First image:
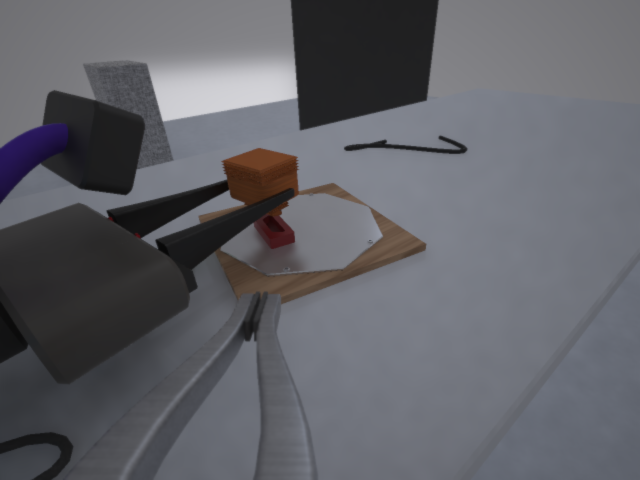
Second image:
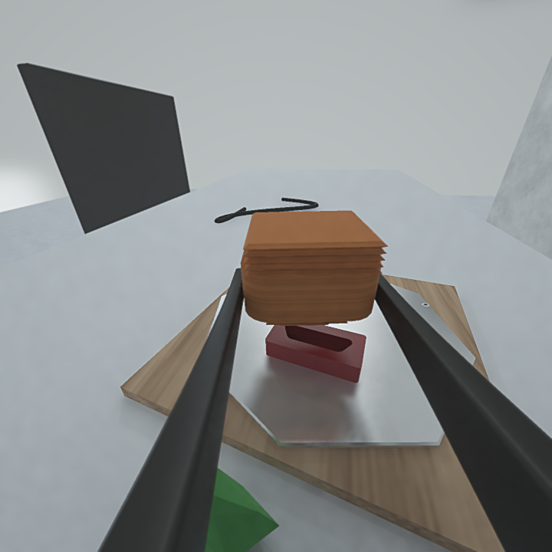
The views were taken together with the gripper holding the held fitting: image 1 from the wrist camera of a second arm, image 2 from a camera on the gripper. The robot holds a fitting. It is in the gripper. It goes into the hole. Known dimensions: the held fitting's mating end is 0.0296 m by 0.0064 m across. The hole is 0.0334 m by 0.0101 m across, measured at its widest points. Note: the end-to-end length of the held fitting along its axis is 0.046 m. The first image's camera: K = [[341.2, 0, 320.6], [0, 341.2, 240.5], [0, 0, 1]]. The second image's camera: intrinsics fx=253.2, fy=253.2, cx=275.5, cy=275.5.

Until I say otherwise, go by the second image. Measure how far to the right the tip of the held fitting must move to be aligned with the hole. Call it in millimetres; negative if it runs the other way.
+6.0
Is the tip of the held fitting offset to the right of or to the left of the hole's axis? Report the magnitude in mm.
Left, 6.0 mm
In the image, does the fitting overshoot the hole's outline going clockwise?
No.
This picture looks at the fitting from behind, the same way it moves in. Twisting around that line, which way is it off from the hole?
Counterclockwise.
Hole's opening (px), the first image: [272, 224]
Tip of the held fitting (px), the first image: [267, 211]
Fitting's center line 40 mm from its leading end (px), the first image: [260, 166]
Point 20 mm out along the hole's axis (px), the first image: [269, 202]
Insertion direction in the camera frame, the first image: [0.04, 0.85, 0.53]
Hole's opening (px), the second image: [315, 337]
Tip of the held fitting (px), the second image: [304, 321]
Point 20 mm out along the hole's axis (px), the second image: [318, 303]
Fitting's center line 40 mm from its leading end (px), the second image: [307, 240]
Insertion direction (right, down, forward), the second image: [0.02, 0.87, 0.49]
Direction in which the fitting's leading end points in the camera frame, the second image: [0.02, 0.87, 0.49]
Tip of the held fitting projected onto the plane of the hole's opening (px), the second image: [303, 336]
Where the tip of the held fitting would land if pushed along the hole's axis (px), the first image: [268, 221]
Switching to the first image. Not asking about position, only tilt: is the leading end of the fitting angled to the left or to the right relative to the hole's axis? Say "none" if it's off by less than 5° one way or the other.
none
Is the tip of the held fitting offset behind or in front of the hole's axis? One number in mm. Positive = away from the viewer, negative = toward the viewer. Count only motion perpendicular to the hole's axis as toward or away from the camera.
+5.1
